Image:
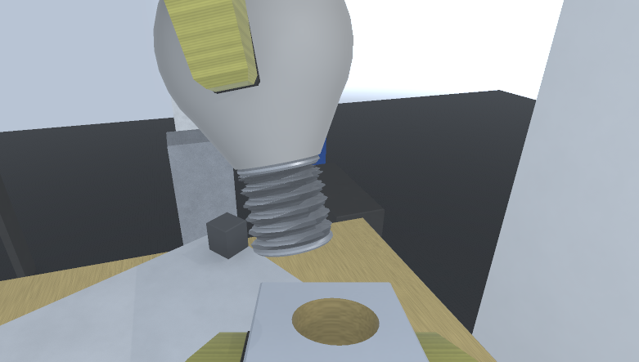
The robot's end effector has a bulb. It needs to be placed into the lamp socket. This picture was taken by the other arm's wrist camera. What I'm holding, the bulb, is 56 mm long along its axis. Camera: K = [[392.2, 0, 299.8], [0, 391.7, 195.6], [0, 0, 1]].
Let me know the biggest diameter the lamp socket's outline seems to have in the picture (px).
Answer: 87 px
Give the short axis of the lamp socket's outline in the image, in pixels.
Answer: 47 px
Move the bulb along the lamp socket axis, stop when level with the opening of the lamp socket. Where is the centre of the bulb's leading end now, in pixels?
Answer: (293, 317)
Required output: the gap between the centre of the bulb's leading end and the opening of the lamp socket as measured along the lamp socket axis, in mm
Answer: 16.7 mm
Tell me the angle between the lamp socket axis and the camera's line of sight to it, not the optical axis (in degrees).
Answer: 59 deg
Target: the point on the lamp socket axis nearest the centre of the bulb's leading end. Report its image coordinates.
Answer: (336, 244)
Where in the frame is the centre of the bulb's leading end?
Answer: (293, 243)
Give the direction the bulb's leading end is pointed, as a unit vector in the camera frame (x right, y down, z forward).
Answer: [0.18, 0.97, 0.15]
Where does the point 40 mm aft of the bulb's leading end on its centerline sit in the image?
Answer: (254, 40)
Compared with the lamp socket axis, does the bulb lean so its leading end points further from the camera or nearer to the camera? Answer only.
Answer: nearer
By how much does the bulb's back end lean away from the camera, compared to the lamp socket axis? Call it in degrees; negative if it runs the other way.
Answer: 4
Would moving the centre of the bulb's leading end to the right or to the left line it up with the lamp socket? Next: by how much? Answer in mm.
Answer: right, 8.8 mm
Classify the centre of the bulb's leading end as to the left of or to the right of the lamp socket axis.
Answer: left
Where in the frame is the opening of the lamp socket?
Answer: (335, 319)
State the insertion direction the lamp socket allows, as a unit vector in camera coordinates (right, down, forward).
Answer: [0.00, 0.97, 0.24]
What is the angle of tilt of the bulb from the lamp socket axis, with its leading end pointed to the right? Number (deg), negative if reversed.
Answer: 11
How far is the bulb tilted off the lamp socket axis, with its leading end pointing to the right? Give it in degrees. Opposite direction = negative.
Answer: 11
